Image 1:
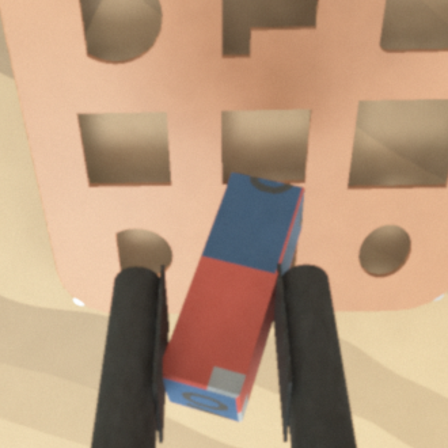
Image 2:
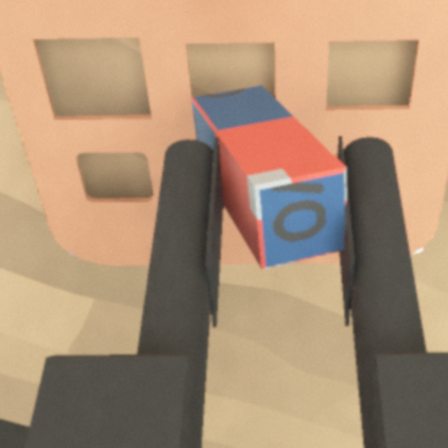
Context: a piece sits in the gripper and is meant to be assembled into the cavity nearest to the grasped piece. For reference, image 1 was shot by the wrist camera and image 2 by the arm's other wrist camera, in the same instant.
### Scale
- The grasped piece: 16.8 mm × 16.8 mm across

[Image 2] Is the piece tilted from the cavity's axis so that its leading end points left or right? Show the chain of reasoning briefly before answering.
Leading end at x=229, y=124
50 mm back along its center line: x=302, y=218
If it were straight, that would be at x=219, y=299
The difference has a component of 76.1 px right
At about 5.48 px/mm, that's 76.1 / 5.48 = 13.9 mm
Its back end leans asin(13.9 / 50) = 16° that way, so its leading end points left
Answer: Left
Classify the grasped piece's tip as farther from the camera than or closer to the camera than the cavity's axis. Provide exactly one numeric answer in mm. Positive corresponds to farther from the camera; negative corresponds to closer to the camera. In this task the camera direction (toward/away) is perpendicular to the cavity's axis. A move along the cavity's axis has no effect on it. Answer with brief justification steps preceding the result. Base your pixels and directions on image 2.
Image 2: leading end at x=229, y=124, cavity at x=232, y=78
Image 1: leading end at x=268, y=199, cavity at x=264, y=148
Let g be the gap along the axis, d the offset away from image 2's camera, and s the offset to the right in image 2
s ≈ -0.1 mm
In image 2 it looks 10.7 mm out along the axis: 0.61 g + 0.79 d = 10.7
In image 1 it looks 11.6 mm out along the axis: 0.55 g - 0.82 d - 0.17 s = 11.6
Solving: g = 19.2 mm, d = -1.3 mm
Answer: -1.3
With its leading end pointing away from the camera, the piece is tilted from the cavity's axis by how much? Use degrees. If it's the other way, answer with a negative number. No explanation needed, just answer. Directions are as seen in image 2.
+22
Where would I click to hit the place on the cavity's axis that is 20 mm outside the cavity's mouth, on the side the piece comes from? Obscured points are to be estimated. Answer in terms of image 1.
x=269, y=196
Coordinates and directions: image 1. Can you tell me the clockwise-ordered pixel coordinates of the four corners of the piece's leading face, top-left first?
x=235, y=172, x=302, y=186, x=300, y=224, x=238, y=210
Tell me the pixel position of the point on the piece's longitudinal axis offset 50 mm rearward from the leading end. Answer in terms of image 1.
x=202, y=396
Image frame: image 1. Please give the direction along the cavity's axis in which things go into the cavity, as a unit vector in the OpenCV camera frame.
[0.01, -0.69, 0.73]
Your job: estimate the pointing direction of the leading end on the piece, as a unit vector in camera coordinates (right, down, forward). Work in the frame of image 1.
[0.31, -0.86, 0.41]
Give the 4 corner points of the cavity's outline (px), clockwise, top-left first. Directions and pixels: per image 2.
x=185, y=43, x=274, y=42, x=275, y=110, x=193, y=112
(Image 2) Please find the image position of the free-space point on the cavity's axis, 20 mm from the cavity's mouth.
x=229, y=131
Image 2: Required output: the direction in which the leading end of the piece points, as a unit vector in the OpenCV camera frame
[-0.29, -0.37, 0.88]
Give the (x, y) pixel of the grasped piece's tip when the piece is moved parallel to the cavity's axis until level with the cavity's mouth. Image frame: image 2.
x=232, y=74
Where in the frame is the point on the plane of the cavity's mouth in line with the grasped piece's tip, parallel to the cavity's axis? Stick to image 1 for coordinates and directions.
x=264, y=153
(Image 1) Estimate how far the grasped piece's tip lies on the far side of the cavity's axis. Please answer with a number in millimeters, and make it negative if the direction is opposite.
+1.3
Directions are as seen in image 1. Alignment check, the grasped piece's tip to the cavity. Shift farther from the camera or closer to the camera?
Closer
